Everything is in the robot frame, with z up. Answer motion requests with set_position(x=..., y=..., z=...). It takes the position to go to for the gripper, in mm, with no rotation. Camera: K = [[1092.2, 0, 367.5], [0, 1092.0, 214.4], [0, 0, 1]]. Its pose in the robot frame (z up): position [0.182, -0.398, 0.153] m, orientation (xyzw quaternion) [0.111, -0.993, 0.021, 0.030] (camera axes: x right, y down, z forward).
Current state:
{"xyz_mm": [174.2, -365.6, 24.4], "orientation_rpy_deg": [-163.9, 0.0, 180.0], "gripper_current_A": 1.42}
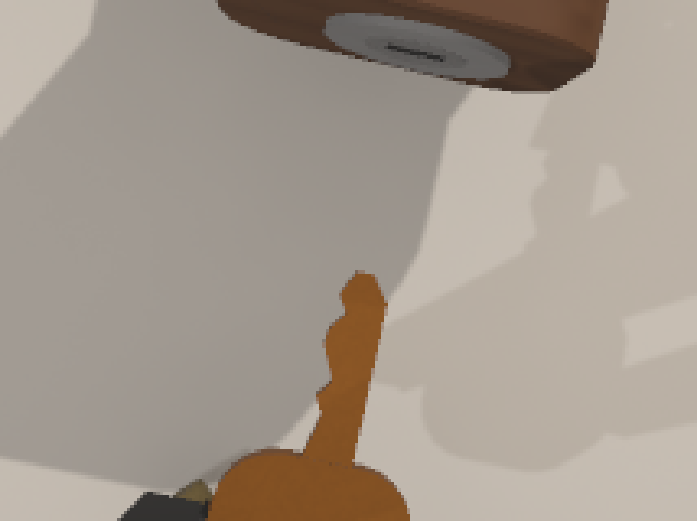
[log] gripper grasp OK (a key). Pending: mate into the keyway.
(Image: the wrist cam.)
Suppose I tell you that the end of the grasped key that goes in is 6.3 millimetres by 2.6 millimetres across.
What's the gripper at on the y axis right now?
-365.6
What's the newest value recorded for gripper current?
1.42 A
